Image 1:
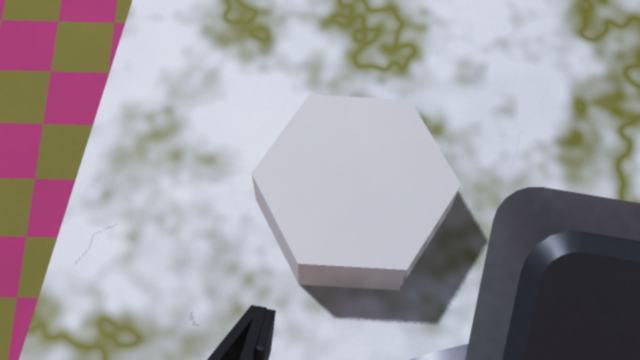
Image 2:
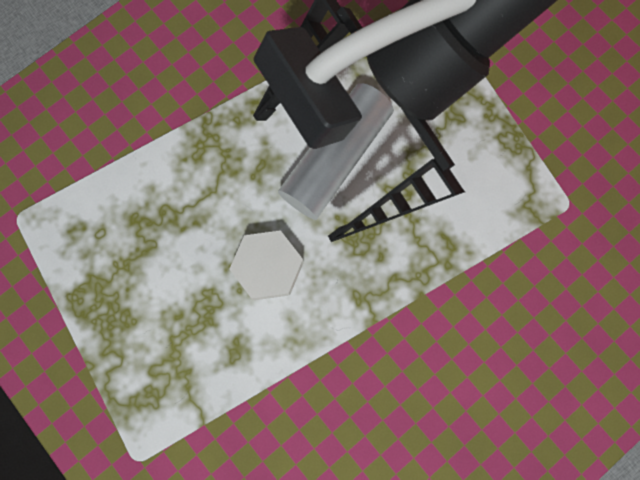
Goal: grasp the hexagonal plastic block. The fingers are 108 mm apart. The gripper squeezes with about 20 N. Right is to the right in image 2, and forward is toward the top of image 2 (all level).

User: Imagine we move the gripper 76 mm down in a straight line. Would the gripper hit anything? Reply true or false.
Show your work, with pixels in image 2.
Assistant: Path of the gripper's tip: (295, 176) to (299, 201)
Height above the table: 61 mm to -16 mm
After 57 mm, a finger hits the table at (336, 249).
Answer: true
